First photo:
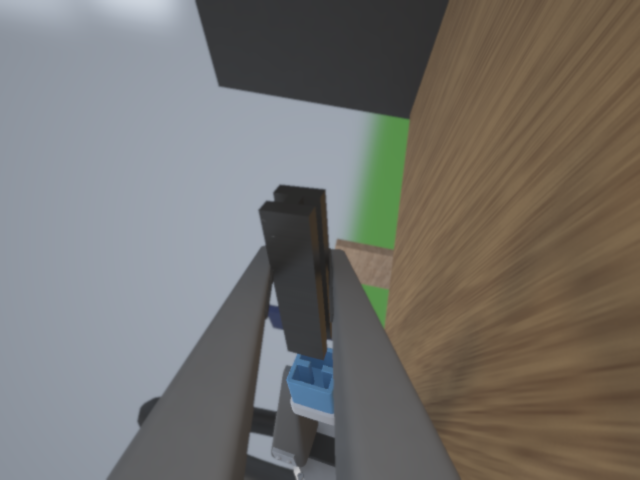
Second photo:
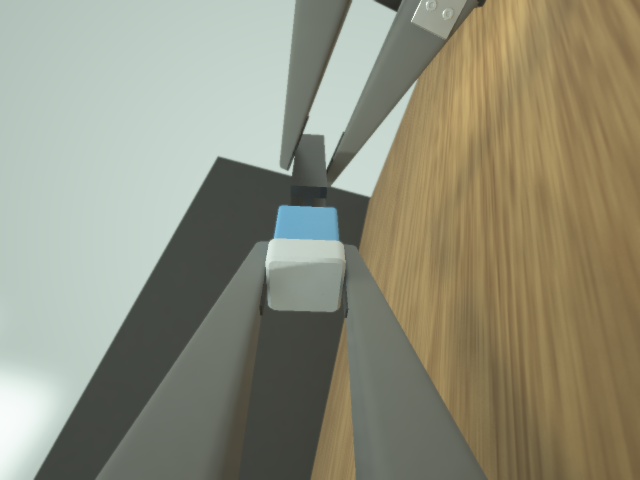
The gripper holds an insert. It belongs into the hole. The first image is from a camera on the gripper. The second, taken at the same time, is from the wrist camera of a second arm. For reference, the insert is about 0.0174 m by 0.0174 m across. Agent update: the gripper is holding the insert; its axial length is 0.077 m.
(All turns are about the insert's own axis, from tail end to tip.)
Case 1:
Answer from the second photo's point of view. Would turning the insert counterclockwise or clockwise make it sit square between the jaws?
clockwise
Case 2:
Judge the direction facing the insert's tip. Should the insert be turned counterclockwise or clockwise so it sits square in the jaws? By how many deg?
clockwise, 19°
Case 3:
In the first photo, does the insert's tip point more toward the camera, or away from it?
away
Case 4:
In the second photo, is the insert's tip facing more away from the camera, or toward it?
toward
